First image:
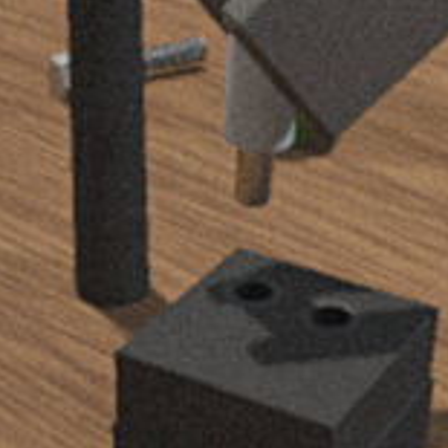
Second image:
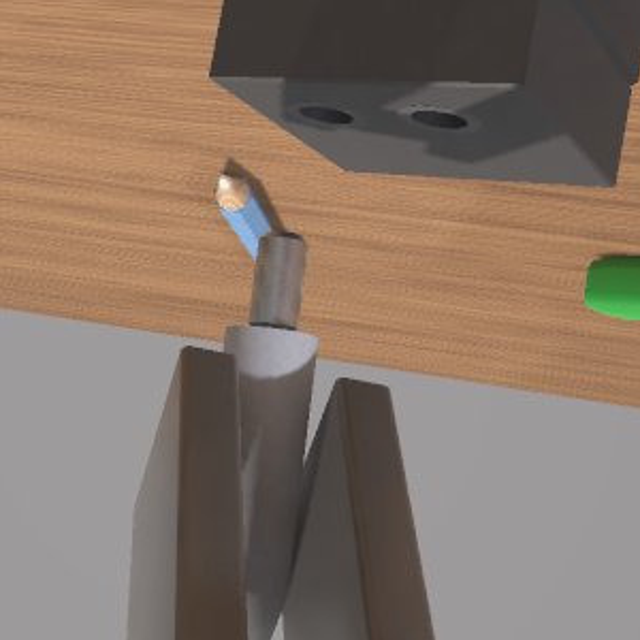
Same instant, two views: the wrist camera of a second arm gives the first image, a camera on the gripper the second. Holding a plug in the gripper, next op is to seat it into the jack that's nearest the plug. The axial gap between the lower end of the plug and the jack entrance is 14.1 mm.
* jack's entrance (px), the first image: (252, 291)
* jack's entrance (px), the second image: (326, 115)
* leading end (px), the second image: (284, 234)
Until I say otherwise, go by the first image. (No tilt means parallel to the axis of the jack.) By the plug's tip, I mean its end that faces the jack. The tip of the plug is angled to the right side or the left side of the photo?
It is angled to the left side.
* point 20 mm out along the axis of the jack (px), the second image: (293, 291)
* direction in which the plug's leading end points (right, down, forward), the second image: [0.13, -0.99, 0.09]
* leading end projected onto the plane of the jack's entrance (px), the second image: (307, 110)
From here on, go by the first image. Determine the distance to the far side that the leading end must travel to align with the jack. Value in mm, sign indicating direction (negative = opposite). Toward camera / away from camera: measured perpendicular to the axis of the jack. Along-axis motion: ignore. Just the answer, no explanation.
-2.2
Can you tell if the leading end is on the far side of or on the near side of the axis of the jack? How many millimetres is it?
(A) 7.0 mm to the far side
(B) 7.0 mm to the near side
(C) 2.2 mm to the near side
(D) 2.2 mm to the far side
D
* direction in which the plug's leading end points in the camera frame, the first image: [-0.06, 0.77, 0.63]
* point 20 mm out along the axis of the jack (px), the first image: (257, 172)
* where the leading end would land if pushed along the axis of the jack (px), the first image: (249, 284)
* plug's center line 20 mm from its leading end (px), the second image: (261, 415)
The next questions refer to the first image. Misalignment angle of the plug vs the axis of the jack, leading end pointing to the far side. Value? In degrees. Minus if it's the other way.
3
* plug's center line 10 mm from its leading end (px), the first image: (257, 141)
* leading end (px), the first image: (252, 201)
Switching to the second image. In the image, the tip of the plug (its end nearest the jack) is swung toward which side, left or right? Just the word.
left
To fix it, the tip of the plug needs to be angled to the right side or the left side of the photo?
It needs to be angled to the right side.
